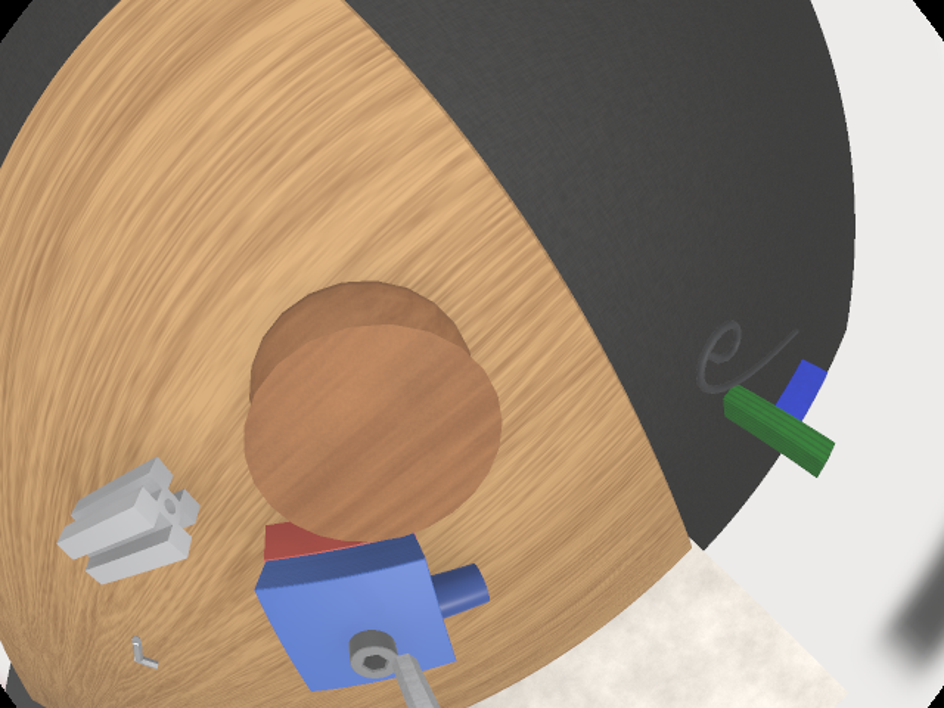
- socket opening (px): (375, 663)
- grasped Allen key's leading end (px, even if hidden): (403, 661)
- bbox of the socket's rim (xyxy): [363, 655, 386, 671]
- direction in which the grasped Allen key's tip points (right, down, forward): [-0.39, 0.07, 0.92]
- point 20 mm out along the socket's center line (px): (382, 701)
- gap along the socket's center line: 11 mm
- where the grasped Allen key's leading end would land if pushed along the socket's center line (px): (398, 641)
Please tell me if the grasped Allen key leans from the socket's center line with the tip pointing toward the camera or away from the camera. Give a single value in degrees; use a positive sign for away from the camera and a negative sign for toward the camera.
2
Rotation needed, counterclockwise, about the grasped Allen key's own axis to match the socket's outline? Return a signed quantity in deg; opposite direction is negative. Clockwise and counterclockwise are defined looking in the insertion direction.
5
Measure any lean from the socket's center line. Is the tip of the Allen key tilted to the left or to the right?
The tip is tilted to the left.
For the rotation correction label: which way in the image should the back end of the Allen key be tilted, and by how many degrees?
Left, 4°
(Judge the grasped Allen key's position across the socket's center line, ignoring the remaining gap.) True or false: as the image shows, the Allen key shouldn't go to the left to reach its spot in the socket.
False
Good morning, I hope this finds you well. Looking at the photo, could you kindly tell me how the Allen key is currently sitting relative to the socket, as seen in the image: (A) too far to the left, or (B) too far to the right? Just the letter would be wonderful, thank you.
B
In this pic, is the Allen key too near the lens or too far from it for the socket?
Too near
